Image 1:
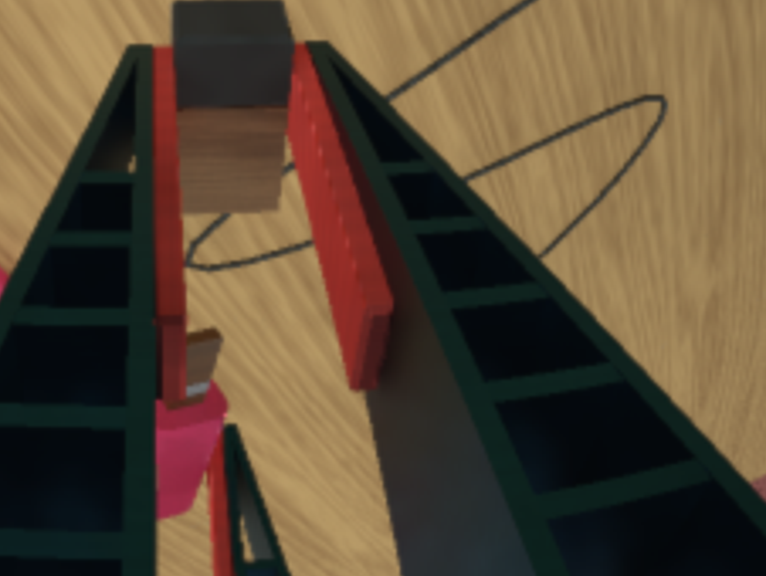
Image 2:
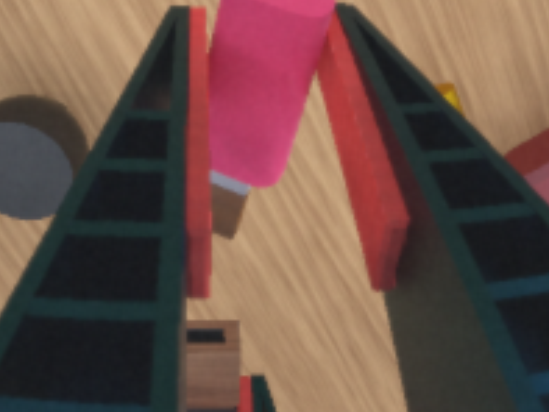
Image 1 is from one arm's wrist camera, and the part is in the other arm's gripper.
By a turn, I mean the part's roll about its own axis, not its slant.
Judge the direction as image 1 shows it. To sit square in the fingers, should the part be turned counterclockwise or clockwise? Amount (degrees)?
Clockwise, 24°
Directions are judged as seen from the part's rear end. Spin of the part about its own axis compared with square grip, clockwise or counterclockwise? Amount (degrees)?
Clockwise, 24°
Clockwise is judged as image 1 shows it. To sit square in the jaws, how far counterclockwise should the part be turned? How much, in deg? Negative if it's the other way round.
-24
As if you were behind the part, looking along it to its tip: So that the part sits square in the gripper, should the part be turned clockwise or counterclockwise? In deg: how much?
Counterclockwise, 24°
